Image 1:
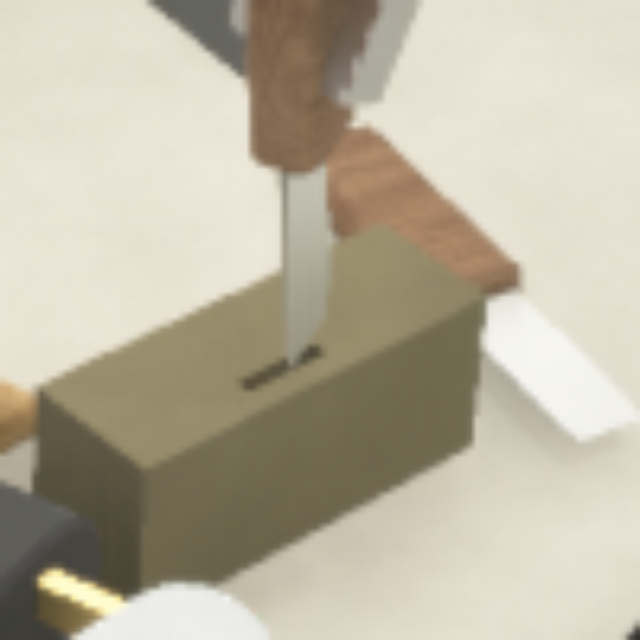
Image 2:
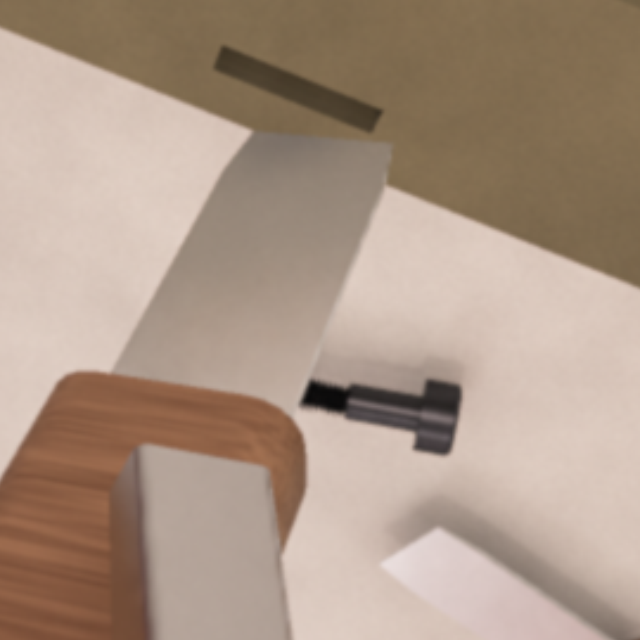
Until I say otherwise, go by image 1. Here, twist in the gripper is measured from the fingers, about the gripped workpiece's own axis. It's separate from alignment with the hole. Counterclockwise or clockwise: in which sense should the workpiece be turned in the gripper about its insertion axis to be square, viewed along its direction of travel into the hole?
Clockwise

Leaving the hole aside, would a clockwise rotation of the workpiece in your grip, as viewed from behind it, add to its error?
No

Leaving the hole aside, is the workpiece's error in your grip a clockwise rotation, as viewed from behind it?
No

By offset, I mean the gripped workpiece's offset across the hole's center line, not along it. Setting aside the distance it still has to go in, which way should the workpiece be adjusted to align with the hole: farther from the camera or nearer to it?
Nearer

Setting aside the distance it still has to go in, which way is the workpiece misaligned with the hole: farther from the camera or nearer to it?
Farther

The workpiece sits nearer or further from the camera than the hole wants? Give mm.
Further, 2 mm.

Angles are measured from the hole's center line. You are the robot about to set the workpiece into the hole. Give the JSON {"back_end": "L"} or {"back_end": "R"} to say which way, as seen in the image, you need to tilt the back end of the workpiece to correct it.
{"back_end": "R"}

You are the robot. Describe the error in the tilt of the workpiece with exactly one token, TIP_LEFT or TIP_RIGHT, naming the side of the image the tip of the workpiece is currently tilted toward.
TIP_RIGHT

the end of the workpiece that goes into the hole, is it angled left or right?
right

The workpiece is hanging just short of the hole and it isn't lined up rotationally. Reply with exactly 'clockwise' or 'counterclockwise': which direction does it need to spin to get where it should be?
clockwise

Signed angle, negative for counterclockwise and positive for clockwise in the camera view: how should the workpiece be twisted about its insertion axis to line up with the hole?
24°

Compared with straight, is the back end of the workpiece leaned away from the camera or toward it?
Toward the camera

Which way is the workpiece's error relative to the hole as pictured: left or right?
Right

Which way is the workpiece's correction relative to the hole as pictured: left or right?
Left

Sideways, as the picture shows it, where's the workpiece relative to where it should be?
Too far right
